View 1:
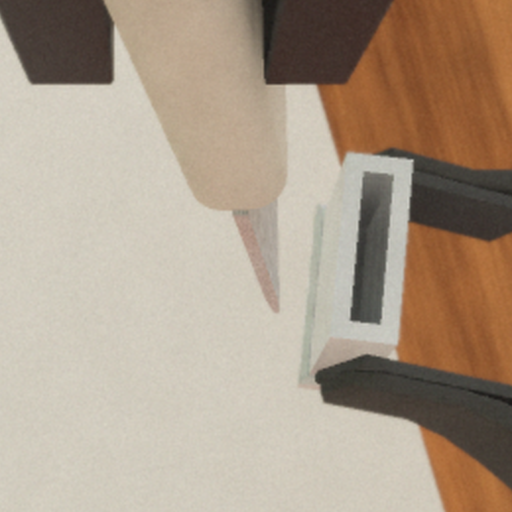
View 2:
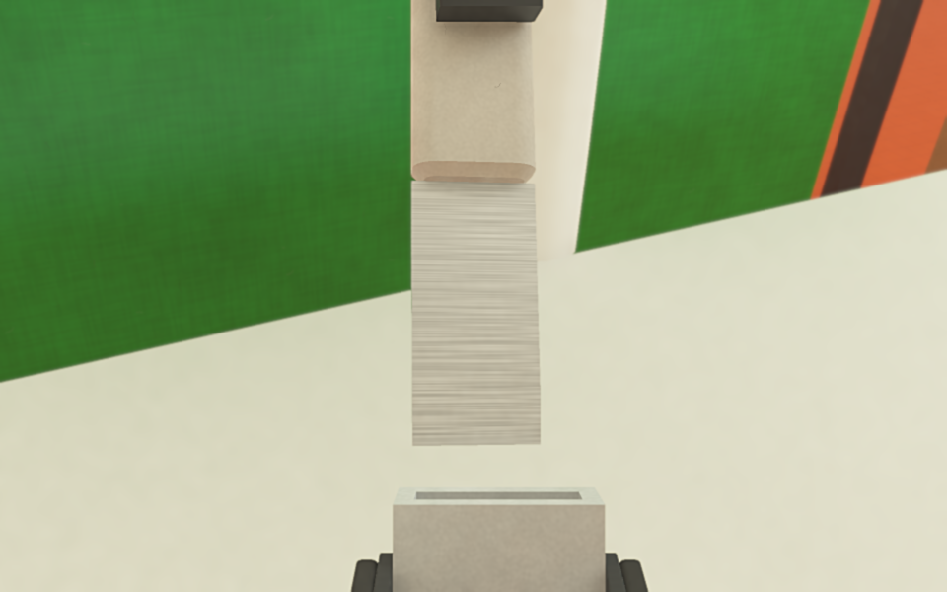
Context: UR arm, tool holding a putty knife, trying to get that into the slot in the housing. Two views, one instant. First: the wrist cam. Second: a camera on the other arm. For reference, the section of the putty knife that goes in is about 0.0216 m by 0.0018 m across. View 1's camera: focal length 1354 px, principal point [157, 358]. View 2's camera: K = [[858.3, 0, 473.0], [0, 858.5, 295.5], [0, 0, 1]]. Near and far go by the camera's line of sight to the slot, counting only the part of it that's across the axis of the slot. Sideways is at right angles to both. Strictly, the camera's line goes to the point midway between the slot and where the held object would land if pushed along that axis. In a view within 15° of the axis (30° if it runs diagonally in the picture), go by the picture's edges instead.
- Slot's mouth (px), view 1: [372, 246]
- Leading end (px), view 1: [275, 245]
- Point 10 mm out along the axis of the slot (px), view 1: [382, 226]
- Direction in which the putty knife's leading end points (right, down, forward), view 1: [0.18, 0.22, 0.96]
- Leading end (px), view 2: [476, 445]
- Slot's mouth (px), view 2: [497, 495]
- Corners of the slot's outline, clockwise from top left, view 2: [416, 491], [578, 491], [582, 499], [413, 499]
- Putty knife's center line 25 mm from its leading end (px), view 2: [474, 297]
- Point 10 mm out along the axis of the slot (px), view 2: [497, 428]
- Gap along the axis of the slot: 4.7 mm
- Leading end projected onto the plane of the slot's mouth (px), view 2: [476, 473]
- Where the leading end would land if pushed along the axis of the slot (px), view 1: [272, 254]
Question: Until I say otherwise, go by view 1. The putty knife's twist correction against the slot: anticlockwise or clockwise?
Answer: The twist correction is clockwise.
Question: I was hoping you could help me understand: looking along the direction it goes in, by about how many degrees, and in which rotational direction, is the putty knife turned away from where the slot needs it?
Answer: 7° counterclockwise
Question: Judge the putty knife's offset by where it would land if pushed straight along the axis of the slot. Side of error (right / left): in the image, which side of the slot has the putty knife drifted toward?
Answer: Left
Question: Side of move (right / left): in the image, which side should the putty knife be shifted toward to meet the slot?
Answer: Right
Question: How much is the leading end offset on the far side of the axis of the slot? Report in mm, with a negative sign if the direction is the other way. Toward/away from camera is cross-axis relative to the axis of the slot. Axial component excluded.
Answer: -7.1
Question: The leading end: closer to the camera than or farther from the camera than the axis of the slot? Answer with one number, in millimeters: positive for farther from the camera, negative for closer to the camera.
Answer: -7.1
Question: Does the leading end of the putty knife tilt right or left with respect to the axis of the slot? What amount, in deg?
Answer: 10 degrees right
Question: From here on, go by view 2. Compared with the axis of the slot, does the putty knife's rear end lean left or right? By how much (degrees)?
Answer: 1 degree left
